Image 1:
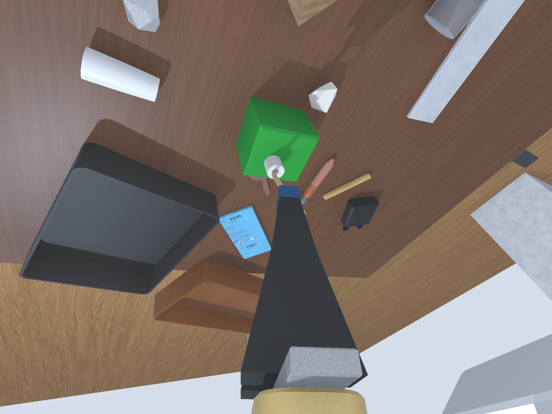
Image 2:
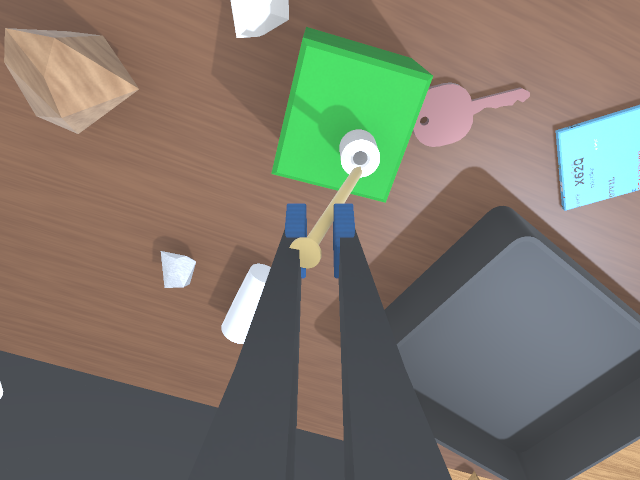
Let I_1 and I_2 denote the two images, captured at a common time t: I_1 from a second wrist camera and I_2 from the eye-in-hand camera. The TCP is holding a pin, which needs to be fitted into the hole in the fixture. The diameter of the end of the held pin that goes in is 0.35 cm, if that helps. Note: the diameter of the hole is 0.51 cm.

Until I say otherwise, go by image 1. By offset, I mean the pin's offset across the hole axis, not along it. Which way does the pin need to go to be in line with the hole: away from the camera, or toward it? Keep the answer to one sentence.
It needs to go away from the camera.

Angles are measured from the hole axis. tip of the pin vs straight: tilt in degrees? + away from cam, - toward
+15.3°

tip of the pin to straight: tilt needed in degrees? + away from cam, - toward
-15.3°

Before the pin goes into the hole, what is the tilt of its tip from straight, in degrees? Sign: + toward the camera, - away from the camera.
-15.3°

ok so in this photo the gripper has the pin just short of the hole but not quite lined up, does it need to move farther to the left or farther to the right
farther to the right

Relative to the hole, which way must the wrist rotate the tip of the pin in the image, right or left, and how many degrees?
Right, 6.3 degrees
